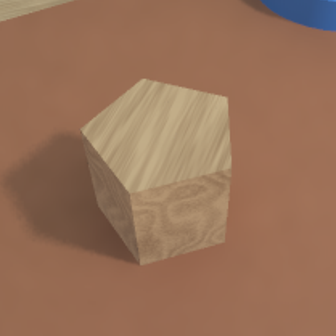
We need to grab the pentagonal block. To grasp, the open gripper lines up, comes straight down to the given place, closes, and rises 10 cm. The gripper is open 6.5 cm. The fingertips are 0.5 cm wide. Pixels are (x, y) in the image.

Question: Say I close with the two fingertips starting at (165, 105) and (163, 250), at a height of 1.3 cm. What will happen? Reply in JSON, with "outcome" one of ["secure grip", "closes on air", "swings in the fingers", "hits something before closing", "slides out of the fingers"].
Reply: {"outcome": "secure grip"}
